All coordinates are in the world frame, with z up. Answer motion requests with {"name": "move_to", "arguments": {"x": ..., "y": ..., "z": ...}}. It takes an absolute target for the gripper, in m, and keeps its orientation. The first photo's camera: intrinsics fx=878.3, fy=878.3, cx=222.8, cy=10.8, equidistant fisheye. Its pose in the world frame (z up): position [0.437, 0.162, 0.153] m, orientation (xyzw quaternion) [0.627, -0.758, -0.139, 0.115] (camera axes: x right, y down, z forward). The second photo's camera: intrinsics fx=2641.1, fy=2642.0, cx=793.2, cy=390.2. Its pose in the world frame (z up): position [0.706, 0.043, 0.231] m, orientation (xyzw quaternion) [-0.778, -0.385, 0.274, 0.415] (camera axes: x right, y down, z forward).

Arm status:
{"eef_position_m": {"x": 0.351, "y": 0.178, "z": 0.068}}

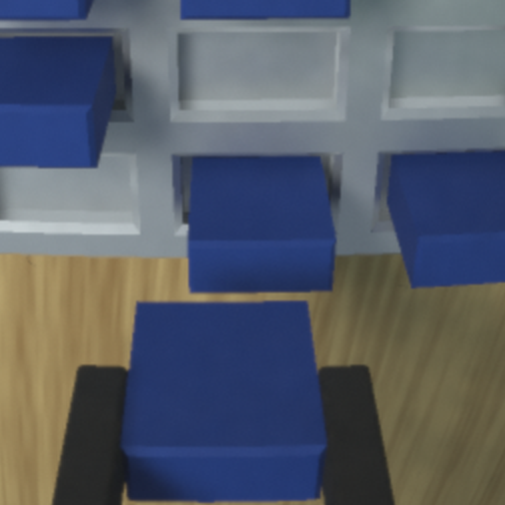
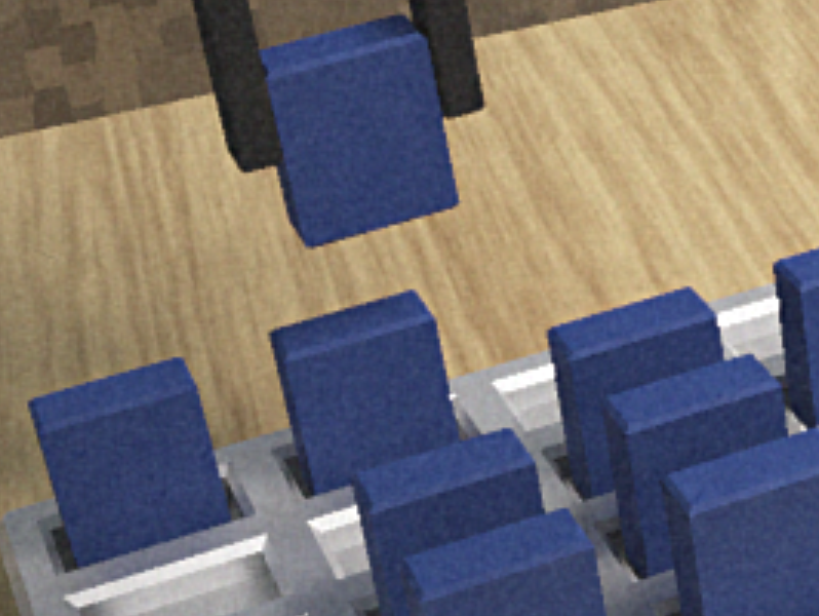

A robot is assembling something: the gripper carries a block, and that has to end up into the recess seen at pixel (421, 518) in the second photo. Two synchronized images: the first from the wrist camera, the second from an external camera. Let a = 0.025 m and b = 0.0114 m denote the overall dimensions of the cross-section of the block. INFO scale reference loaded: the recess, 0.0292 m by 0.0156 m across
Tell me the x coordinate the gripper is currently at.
0.351
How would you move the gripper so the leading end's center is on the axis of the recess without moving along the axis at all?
{"name": "move_to", "arguments": {"x": 0.371, "y": 0.167, "z": 0.068}}
